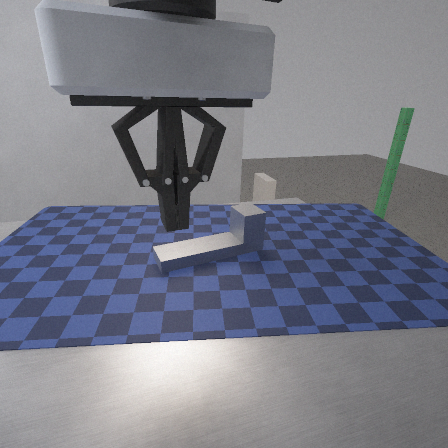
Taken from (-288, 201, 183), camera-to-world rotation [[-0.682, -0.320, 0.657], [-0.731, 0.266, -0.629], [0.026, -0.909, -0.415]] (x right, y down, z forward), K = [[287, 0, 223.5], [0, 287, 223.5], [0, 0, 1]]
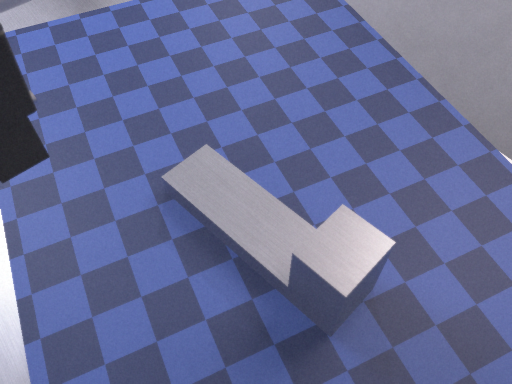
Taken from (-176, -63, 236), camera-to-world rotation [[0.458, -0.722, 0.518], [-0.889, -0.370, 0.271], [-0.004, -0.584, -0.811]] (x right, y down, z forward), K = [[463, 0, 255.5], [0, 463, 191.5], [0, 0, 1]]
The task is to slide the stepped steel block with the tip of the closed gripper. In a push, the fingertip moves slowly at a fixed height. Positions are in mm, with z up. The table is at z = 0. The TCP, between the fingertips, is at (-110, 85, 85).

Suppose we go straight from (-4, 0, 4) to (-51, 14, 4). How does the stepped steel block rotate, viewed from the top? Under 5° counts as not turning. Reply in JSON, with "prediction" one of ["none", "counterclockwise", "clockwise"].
{"prediction": "counterclockwise"}
